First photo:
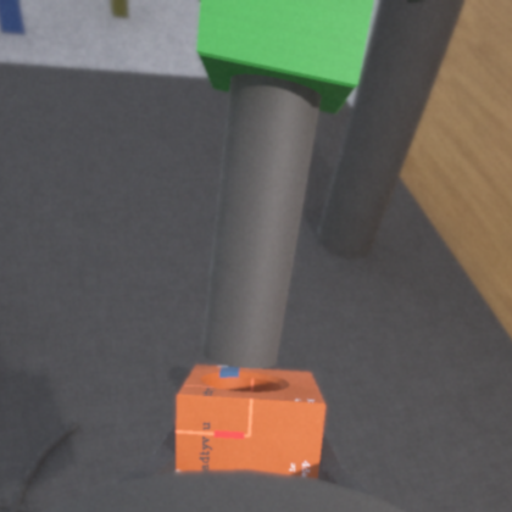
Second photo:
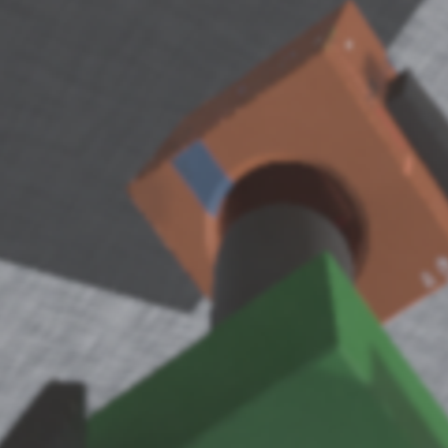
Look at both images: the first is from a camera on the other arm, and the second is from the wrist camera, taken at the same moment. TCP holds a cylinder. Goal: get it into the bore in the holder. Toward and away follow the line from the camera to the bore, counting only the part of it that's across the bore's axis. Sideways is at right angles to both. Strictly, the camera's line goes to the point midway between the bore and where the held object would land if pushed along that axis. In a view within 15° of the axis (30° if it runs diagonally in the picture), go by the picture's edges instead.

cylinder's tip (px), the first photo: (239, 356)
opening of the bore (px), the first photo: (245, 381)
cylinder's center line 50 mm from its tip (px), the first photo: (266, 161)
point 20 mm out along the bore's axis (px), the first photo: (248, 312)
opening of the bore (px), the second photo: (287, 235)
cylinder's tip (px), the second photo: (282, 272)
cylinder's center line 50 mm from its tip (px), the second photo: (289, 392)
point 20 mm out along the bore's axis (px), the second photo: (273, 271)
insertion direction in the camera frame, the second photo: [0.06, -0.42, 0.91]
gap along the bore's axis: 7.7 mm
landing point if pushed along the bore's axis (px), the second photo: (287, 258)
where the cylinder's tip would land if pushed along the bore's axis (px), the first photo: (237, 383)
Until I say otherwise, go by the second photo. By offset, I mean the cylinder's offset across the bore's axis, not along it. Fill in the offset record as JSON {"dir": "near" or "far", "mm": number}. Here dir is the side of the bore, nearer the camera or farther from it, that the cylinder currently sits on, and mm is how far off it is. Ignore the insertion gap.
{"dir": "far", "mm": 3.5}
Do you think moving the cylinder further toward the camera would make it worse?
No
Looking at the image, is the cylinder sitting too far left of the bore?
No
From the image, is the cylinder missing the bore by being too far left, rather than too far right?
No
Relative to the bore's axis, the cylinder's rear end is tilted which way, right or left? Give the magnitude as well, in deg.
right, 7 degrees
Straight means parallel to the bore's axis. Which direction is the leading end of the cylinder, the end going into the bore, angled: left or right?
left
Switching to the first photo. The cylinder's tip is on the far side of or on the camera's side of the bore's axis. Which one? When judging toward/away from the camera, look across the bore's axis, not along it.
camera's side
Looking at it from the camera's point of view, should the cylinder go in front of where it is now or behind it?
behind
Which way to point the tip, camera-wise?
Toward the camera.
